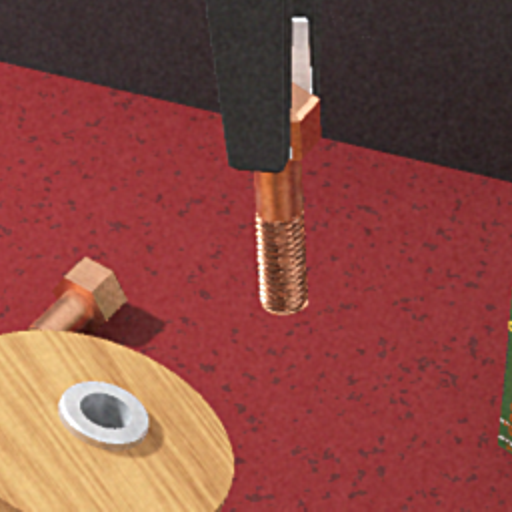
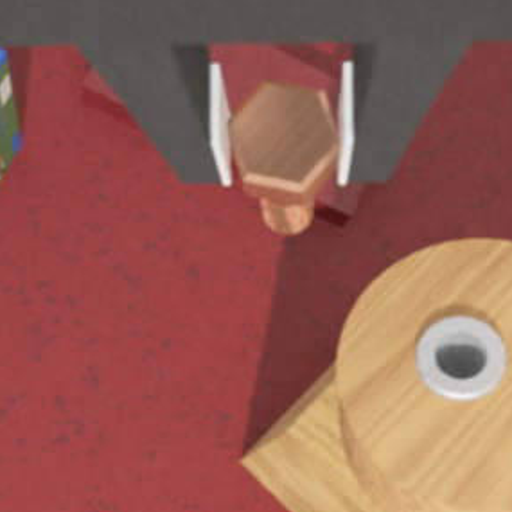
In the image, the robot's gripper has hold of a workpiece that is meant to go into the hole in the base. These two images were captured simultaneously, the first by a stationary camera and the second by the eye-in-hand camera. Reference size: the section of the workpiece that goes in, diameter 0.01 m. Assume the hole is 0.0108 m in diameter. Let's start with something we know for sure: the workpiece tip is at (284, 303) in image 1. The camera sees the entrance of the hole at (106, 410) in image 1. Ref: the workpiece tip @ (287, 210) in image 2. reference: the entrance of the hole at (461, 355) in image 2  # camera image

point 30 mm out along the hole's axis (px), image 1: (149, 291)
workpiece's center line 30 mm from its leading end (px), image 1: (278, 177)
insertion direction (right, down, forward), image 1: [-0.31, 0.84, 0.44]
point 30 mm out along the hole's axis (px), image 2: (476, 280)
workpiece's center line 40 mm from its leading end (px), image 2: (284, 149)
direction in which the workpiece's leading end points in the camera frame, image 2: [0.01, 0.01, 1.00]
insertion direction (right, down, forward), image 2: [0.07, 0.35, 0.93]
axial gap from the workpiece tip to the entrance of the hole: 17.1 mm
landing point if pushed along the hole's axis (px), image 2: (293, 256)
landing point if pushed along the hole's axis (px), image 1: (259, 367)
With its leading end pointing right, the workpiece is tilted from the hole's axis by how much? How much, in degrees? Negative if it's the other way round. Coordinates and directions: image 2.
-4
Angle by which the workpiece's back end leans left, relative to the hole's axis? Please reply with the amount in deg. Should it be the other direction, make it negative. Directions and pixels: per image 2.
-4
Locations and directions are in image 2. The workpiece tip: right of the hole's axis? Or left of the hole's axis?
left
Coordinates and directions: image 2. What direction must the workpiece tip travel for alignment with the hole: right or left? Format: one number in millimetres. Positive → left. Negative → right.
-34.9
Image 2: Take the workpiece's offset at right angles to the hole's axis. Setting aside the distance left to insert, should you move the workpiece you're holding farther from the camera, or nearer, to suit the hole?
Nearer
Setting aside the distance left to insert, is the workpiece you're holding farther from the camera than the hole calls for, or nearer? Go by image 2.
Farther
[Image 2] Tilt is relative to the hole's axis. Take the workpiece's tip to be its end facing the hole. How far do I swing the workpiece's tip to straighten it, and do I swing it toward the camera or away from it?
20°, toward the camera
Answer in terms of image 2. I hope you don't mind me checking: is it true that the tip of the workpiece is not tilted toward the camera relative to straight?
Yes
